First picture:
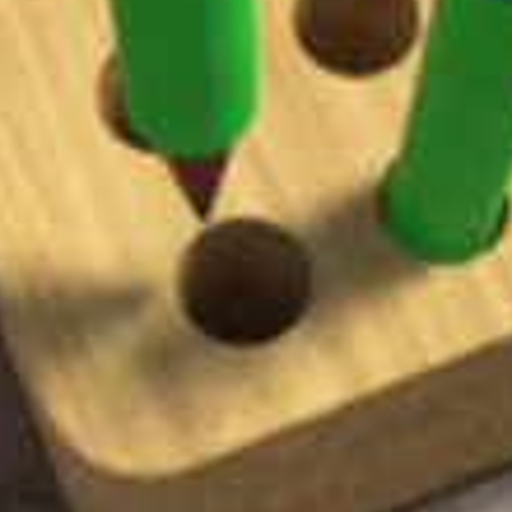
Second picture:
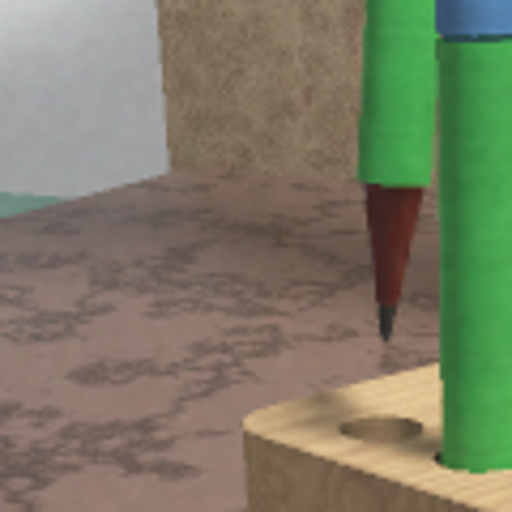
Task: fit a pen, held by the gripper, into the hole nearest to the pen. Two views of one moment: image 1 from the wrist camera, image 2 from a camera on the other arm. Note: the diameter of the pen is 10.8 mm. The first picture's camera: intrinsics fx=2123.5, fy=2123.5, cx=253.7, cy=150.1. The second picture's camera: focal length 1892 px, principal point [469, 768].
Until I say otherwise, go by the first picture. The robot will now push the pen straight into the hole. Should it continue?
Not yet. Tilt the pen's top 2.2° right and 5.5° towards the camera, pivoting on its lower end. Shift the pen 4 mm right and 2 mm towards the camera. Then push it straight in.
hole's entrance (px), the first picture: [244, 281]
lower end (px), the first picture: [203, 218]
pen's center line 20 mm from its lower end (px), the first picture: [193, 115]
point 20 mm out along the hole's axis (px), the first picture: [247, 211]
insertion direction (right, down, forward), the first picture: [-0.02, 0.36, 0.93]
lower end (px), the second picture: [385, 343]
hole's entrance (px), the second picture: [381, 428]
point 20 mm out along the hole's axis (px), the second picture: [377, 294]
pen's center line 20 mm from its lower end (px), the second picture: [392, 205]
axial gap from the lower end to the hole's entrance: 12 mm
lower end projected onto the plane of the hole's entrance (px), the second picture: [387, 420]
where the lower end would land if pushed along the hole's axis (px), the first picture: [204, 258]
